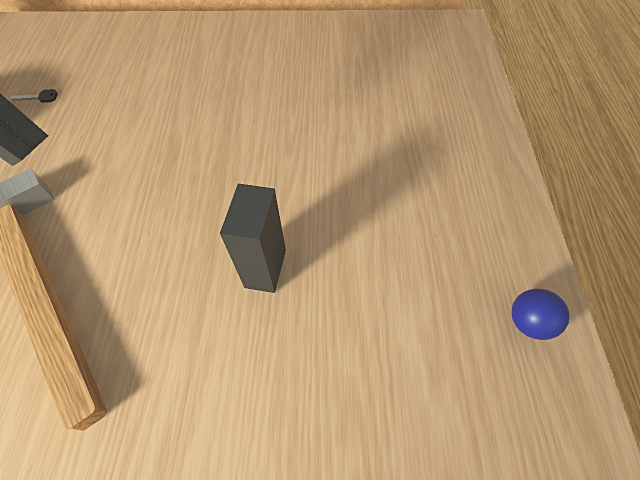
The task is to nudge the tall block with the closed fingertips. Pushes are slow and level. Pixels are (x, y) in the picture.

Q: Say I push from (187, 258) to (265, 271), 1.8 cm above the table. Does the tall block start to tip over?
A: No
